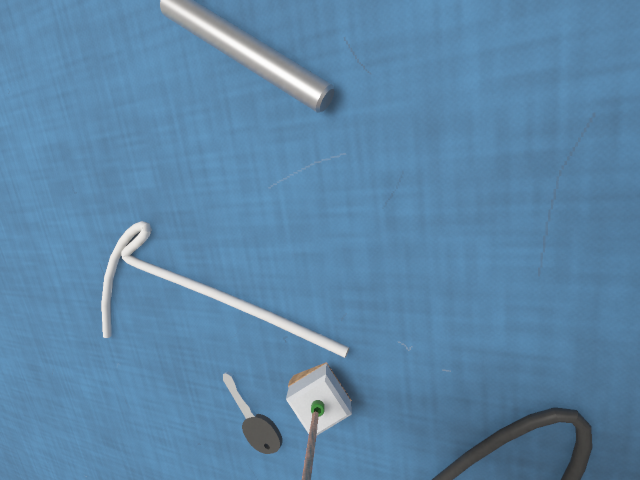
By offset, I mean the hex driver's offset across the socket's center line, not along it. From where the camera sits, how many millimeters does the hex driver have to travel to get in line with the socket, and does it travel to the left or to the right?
1 mm, to the right
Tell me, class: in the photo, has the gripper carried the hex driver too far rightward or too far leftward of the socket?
It has carried it too far leftward.
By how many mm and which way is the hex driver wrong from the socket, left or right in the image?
1 mm left
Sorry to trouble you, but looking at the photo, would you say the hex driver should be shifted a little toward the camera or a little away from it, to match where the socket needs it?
away
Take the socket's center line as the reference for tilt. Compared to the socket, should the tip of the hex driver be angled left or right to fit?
Left.
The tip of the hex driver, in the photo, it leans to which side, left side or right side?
right
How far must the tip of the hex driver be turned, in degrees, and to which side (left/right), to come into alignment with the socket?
1.9 degrees, left
